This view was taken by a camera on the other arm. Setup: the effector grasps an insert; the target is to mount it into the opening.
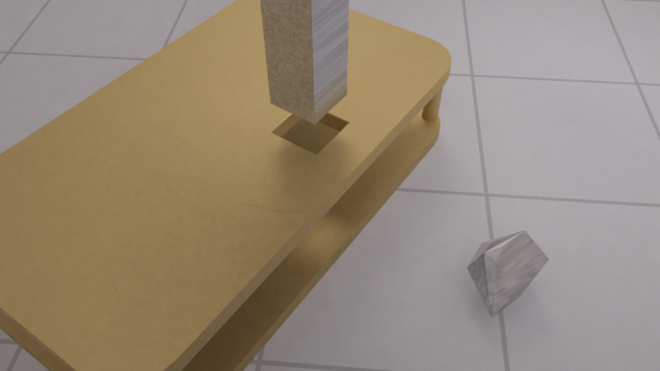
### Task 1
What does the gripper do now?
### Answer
It's lined up and straight, so guide it straight in.
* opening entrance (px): [310, 127]
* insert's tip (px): [309, 99]
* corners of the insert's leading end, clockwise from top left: [270, 103], [303, 75], [347, 94], [315, 124]
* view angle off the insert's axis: 51°
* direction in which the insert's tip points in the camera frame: [0.00, 0.68, 0.74]
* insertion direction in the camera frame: [0.00, 0.68, 0.74]
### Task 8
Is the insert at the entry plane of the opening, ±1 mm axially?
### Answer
no
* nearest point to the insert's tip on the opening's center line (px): [309, 99]
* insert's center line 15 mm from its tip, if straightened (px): [306, 45]
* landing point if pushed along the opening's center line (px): [310, 127]
